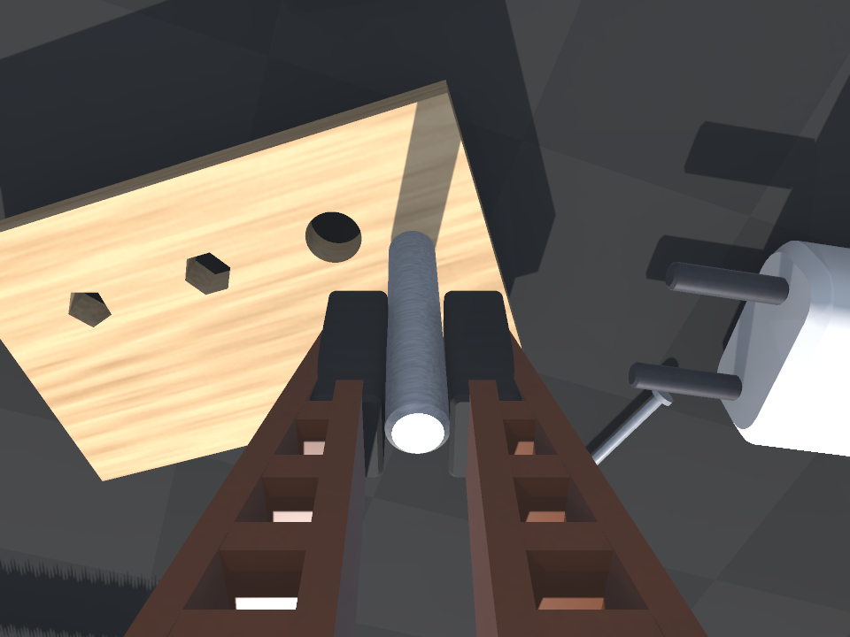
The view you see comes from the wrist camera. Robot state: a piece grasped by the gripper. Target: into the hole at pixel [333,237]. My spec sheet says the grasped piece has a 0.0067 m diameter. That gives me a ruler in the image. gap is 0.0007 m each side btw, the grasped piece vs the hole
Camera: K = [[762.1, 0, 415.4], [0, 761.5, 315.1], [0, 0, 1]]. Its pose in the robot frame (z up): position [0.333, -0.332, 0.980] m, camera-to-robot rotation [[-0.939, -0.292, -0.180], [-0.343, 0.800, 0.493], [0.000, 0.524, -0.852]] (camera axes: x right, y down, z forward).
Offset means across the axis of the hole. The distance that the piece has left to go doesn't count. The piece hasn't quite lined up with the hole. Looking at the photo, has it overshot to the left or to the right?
It has overshot to the right.
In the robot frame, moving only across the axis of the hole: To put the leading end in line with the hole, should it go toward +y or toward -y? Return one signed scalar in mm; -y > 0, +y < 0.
-2.2
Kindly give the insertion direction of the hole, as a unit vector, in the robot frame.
[0.00, 0.00, -1.00]
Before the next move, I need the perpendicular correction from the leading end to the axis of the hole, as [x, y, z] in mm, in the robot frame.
[11.2, 2.2, 0.0]
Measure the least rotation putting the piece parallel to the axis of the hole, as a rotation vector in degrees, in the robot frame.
[0, 1, 0]
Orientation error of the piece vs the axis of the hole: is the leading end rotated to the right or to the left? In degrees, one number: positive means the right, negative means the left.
-1
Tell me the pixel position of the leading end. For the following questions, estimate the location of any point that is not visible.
(411, 249)
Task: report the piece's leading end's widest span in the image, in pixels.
36
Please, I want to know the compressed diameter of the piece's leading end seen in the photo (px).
32
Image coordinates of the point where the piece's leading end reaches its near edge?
(414, 233)
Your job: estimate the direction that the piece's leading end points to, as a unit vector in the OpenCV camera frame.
[-0.02, -0.53, 0.84]
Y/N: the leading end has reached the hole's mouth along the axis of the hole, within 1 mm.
yes
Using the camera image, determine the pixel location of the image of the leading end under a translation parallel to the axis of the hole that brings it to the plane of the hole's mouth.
(411, 248)
